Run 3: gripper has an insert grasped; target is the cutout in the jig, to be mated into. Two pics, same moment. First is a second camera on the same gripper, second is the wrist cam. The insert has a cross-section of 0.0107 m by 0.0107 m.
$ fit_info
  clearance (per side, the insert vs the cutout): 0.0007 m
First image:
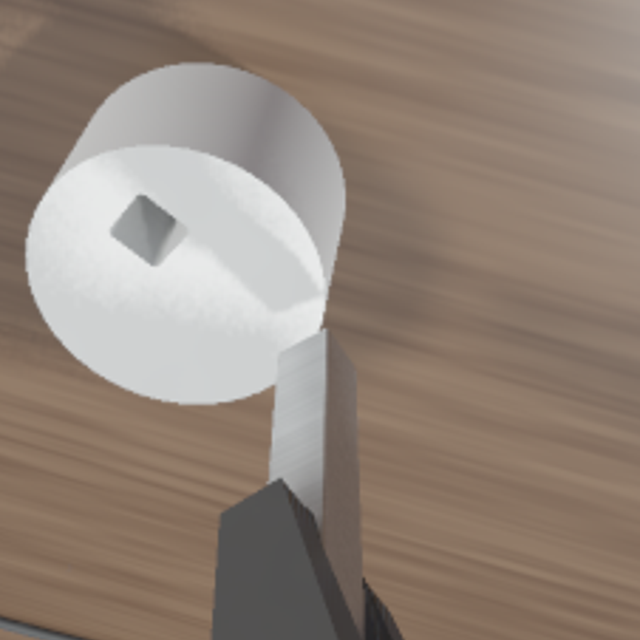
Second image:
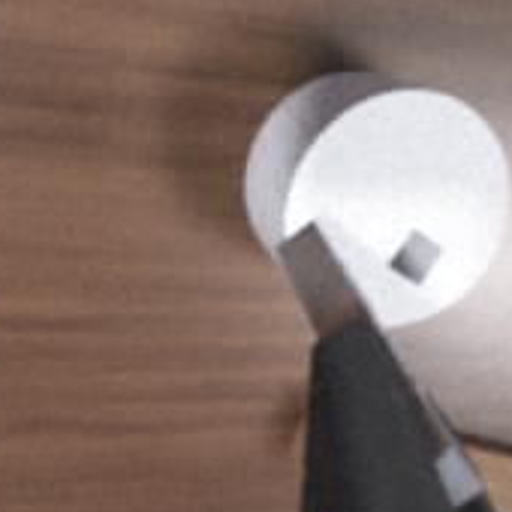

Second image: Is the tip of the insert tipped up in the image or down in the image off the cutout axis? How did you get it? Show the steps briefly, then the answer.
Tip at [306, 248]
30 mm back along its center line: [342, 314]
If it were straight, that would be at [358, 295]
The difference has a component of 18.2 px down in the image
At about 4.81 px/mm, that's 18.2 / 4.81 = 3.8 mm
Its rear end leans asin(3.8 / 30) = 7° that way, so its tip points up in the image
Answer: Up
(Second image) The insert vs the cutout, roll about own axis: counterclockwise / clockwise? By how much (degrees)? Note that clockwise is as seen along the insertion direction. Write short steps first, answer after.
Across its tip, its midline runs from [289, 261] to [323, 235]
Matched to the cutout, that would run from [293, 264] to [319, 231]
So it's rolled about 17° clockwise
Answer: 17° clockwise
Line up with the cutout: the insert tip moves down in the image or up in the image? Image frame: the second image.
Down
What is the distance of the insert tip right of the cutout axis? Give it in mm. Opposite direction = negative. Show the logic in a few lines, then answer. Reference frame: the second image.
Tip at [306, 248], cutout at [416, 257]
Gap along the axis ≈ 16.8 mm
Pushed straight in, it lands at [282, 227]
Its miss has a component of 135.8 px left
Scale that way ≈ 3.77 px/mm
Offset = 135.8 / 3.77 = 36.0 mm
Answer: -36.0
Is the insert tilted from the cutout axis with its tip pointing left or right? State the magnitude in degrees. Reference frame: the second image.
6° right
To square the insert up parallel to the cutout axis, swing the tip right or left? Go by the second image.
Left
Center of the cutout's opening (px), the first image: [148, 231]
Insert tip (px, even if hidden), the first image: [317, 360]
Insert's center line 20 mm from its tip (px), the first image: [315, 422]
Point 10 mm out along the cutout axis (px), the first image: [135, 260]
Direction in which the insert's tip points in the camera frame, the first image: [0.11, -0.59, 0.80]
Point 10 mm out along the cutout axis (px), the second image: [434, 270]
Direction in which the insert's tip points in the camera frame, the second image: [-0.21, -0.47, 0.86]
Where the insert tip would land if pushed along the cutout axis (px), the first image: [328, 307]
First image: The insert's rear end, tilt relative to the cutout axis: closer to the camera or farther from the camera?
Closer
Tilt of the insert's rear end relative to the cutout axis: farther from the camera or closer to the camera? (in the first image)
Closer
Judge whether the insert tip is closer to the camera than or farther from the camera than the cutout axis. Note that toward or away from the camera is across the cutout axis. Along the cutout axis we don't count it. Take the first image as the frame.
Farther
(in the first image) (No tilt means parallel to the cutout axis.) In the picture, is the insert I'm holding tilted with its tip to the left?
Yes
